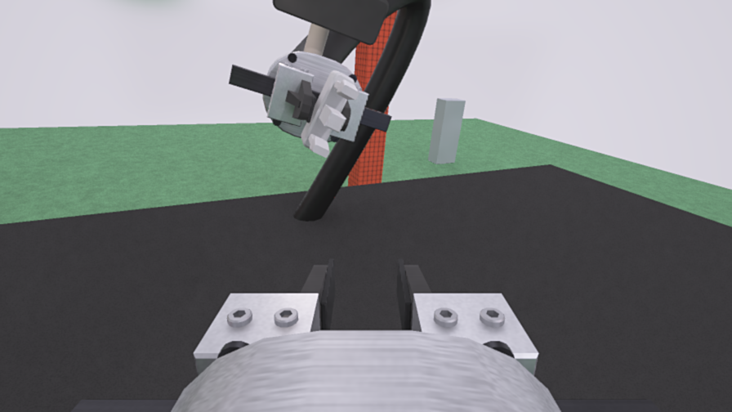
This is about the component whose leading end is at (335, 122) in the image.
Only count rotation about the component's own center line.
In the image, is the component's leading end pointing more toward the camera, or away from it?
Toward
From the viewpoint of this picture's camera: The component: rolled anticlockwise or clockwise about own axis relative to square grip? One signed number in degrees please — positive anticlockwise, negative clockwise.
-10
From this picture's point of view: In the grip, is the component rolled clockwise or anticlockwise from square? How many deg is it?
Clockwise, 10 deg
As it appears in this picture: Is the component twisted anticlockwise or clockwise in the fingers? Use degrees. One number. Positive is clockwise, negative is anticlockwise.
10
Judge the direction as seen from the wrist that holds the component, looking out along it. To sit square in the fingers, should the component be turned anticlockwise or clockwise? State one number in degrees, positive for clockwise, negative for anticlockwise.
10
